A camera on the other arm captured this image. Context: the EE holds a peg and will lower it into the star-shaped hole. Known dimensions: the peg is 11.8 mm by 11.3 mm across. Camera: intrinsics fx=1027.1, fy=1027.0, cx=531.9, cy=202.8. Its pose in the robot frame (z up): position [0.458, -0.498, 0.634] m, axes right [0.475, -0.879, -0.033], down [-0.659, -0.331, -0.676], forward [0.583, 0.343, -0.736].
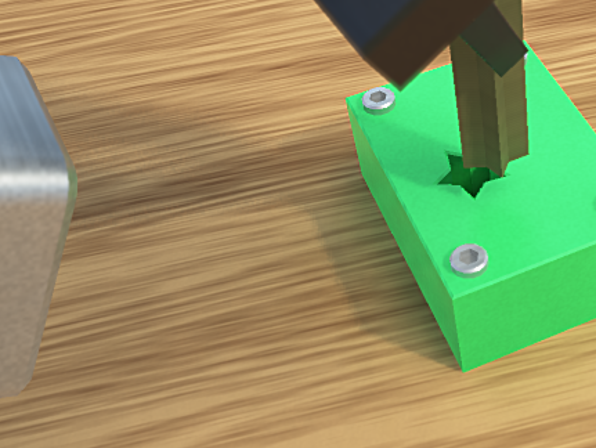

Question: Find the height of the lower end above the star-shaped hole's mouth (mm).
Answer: 9 mm
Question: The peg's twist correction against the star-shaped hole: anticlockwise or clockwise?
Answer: The twist correction is clockwise.
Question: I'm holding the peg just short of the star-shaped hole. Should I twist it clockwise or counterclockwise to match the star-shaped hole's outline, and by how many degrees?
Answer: Clockwise, 7 degrees.
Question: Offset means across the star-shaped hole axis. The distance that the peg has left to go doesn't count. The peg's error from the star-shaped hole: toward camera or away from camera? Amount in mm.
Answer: Toward camera, 6 mm.
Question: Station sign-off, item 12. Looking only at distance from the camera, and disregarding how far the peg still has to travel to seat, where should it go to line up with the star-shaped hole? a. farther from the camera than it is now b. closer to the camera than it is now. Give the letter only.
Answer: a
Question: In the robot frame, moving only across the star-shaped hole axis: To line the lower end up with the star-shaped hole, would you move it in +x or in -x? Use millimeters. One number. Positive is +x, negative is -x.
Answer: 2
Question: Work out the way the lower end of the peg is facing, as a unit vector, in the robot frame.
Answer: [0.00, 0.00, -1.00]
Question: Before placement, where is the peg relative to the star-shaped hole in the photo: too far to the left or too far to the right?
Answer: It's too far to the right.
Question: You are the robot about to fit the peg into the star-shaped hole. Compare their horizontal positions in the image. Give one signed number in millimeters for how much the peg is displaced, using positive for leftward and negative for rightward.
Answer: -5 mm
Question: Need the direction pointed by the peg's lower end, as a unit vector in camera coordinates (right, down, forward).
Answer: [0.03, 0.68, 0.74]
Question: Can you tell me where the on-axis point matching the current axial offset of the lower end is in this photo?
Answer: [466, 136]
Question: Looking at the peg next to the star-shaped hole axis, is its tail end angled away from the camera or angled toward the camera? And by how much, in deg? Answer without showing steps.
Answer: 0°
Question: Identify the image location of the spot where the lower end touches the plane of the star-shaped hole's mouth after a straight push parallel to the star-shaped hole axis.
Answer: [497, 189]
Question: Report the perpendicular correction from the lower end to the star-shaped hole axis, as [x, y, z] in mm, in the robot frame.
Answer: [2.0, 6.9, 0.0]
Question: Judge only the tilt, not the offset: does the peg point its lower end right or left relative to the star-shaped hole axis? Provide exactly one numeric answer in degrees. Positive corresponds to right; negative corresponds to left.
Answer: 0
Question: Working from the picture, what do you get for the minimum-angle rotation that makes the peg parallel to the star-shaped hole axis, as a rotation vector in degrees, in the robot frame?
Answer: [0, 0, 0]
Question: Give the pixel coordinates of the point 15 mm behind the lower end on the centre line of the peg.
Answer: [488, 91]
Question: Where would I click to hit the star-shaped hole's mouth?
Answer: [470, 170]
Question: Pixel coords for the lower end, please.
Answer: [494, 155]
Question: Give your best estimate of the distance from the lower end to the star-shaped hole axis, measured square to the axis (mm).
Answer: 7 mm
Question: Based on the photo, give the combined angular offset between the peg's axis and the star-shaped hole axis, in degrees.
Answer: 0°
